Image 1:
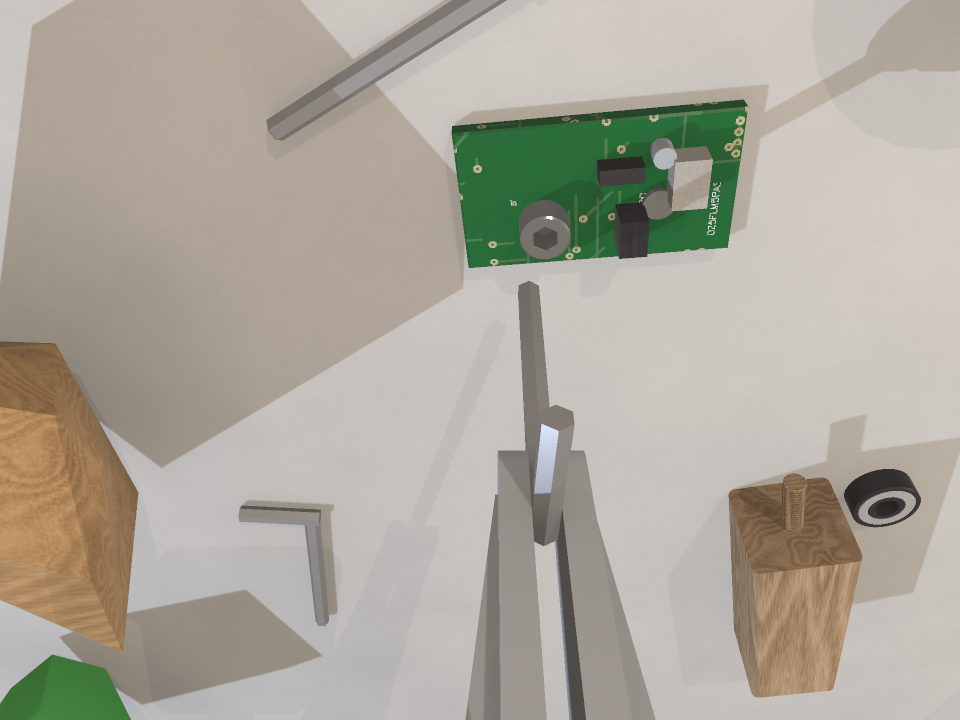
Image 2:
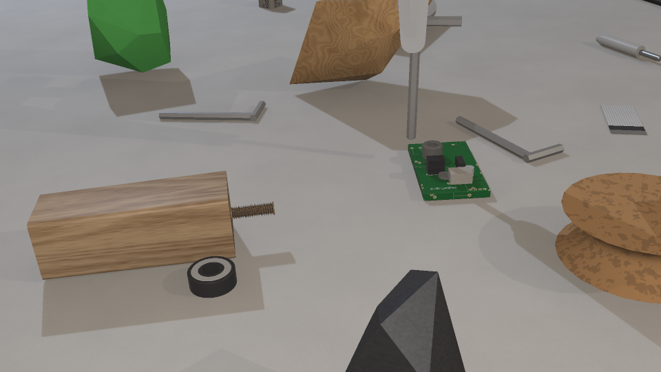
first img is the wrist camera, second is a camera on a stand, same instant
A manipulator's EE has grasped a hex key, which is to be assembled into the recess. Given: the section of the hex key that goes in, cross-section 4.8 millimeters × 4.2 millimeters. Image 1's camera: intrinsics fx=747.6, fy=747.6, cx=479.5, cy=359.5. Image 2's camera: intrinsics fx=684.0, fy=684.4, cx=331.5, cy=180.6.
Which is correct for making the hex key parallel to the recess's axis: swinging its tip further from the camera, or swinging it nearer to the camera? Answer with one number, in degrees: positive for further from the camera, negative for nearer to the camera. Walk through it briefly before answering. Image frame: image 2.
If it were straight, the hex key would be seen about 66° from end-on
It's seen about 67° from end-on
Its tail end leans 67 - 66 = 1° further from the camera, so its tip points nearer to the camera
So: 1
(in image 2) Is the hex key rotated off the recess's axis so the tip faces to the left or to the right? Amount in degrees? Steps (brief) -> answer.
Tip at (411, 138)
30 mm back along its center line: (413, 82)
If it were straight, that would be at (411, 82)
The difference has a component of 2.1 px to the right
At about 2.05 px/mm, that's 2.1 / 2.05 = 1.0 mm
Its tail end leans asin(1.0 / 30) = 2° that way, so its tip points to the left
So: Left, 2°
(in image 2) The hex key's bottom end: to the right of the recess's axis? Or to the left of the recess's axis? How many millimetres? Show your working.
Tip at (411, 138), recess at (432, 144)
Gap along the axis ≈ 2.2 mm
Pushed straight in, it lands at (411, 141)
Its miss has a component of 21.6 px to the left
Scale that way ≈ 1.98 px/mm
Offset = 21.6 / 1.98 = 10.9 mm
So: Left, 10.9 mm
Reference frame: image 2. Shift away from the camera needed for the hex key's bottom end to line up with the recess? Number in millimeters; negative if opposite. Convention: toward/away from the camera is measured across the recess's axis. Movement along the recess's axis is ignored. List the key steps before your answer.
Image 2: tip at (411, 138), recess at (432, 144)
Image 1: tip at (528, 289), recess at (545, 239)
Let g be the gap along the axis, d the offset away from image 2's camera, and s the offset to the right in image 2
s ≈ -10.9 mm
In image 2 it looks 2.9 mm out along the axis: 0.91 g + 0.42 d + 0.01 s = 2.9
In image 1 it looks -4.8 mm across the axis (right is positive): -0.97 d + 0.22 s = -4.8
Solving: g = 2.2 mm, d = 2.5 mm
So: -2.5
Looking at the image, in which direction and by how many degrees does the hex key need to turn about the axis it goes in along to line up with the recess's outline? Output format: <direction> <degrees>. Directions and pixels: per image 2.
counterclockwise 7
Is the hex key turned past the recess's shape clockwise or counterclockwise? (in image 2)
clockwise
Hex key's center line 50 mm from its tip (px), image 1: (540, 470)
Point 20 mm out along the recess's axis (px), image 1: (552, 299)
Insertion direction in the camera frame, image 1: [0.00, -0.66, 0.75]
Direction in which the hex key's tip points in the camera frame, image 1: [0.01, -0.63, 0.77]
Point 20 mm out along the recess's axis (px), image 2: (433, 107)
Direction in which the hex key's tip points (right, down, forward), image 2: [0.01, 0.89, 0.46]
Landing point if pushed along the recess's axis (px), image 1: (527, 283)
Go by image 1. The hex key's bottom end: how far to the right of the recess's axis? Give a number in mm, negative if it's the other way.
-4.5
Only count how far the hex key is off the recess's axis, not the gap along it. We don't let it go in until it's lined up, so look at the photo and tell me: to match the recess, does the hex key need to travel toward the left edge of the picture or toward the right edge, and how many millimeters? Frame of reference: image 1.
Toward the right edge, 4.5 mm
